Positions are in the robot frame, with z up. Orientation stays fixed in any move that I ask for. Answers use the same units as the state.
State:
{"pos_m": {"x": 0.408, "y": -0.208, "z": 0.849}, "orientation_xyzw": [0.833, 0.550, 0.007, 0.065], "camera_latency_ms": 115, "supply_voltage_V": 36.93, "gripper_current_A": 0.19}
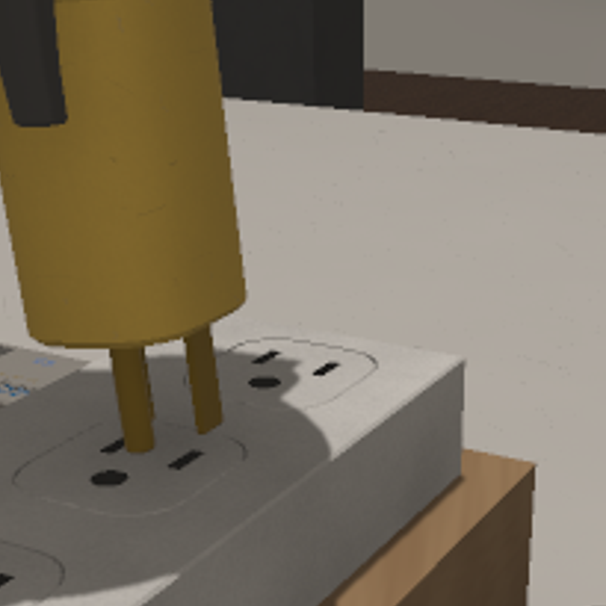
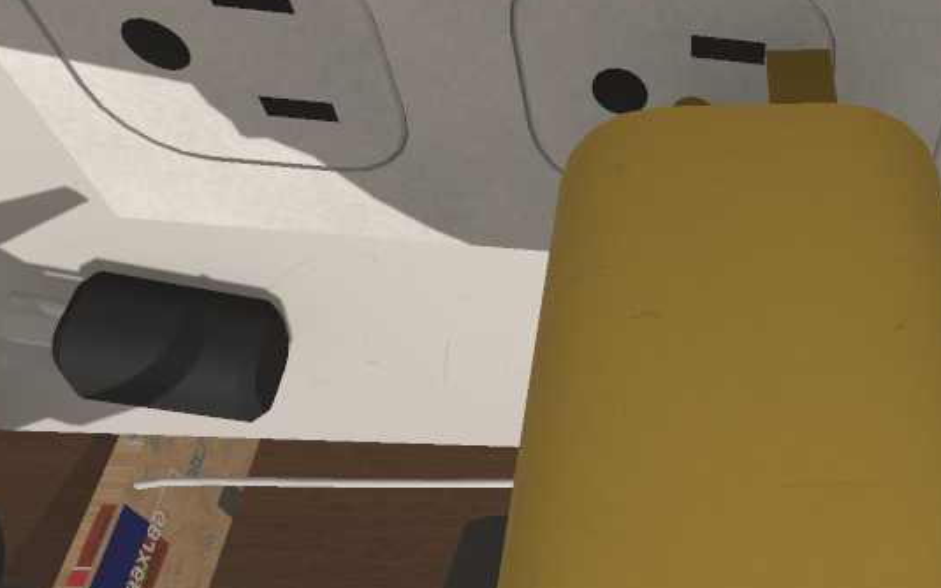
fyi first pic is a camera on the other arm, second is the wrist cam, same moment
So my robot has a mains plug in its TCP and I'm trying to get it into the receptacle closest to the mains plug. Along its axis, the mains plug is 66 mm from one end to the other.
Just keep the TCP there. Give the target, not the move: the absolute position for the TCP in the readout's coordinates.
{"x": 0.408, "y": -0.208, "z": 0.849}
